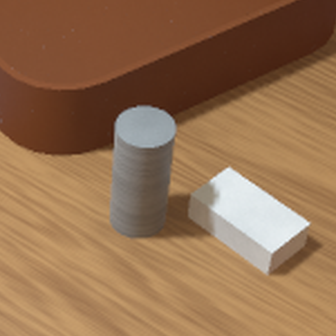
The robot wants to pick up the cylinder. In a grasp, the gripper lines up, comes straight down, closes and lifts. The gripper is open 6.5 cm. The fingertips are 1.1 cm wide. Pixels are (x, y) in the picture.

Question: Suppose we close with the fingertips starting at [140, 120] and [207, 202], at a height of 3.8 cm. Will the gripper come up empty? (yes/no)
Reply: yes
